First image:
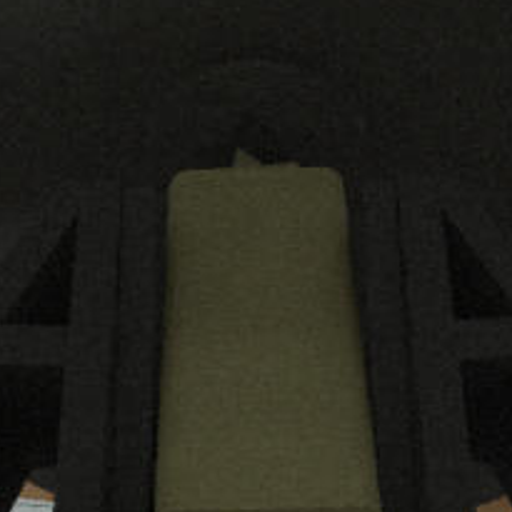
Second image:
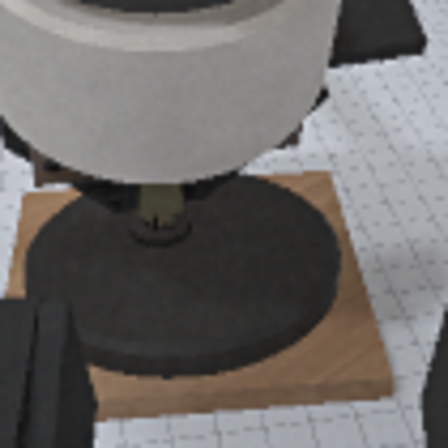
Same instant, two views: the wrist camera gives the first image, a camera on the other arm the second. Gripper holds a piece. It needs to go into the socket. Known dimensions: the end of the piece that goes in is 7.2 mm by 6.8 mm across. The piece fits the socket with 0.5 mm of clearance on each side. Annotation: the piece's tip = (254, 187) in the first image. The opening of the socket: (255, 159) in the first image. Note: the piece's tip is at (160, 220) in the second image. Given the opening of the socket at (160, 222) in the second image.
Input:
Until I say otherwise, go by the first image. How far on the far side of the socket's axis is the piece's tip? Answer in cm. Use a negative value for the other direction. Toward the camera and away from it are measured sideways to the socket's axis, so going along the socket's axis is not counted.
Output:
+0.13
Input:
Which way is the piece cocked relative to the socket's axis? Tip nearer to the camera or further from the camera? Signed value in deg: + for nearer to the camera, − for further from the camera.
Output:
0.0
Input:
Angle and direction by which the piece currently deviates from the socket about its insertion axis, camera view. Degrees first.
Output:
8.5° counterclockwise
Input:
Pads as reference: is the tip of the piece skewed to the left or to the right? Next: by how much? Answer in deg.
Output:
left, 0.6 deg
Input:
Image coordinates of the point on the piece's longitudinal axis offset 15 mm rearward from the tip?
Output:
(260, 328)
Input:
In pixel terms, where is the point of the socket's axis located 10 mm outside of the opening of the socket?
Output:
(259, 246)
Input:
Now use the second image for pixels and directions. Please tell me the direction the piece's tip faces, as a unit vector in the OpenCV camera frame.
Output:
[0.05, 0.89, 0.45]
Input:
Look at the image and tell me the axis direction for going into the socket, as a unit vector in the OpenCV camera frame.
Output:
[0.05, 0.89, 0.45]
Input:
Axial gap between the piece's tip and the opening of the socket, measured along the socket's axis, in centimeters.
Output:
0.15 cm
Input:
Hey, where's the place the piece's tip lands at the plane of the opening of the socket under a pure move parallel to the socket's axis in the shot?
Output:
(160, 225)
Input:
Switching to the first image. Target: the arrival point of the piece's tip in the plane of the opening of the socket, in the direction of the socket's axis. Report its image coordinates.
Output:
(254, 174)
